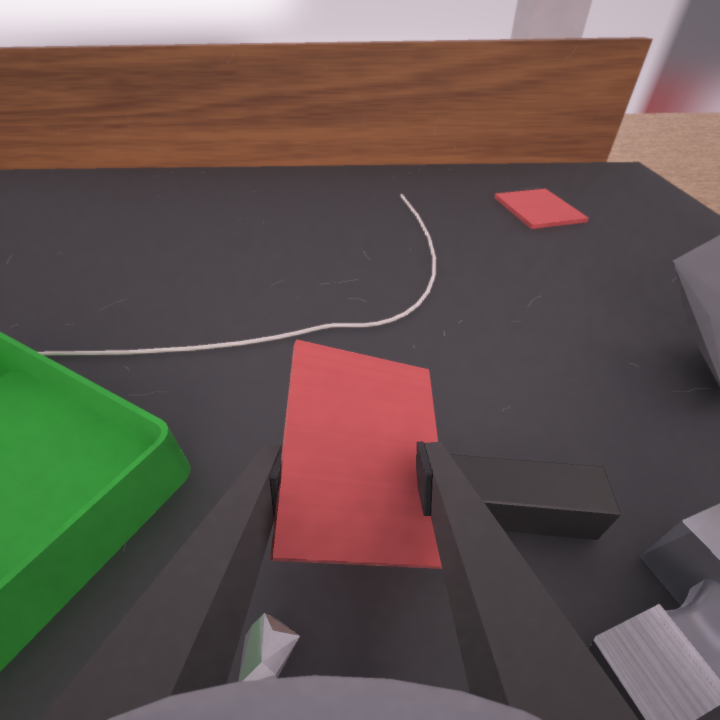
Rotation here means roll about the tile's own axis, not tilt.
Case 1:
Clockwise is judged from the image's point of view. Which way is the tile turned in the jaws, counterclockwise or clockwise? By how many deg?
22° clockwise
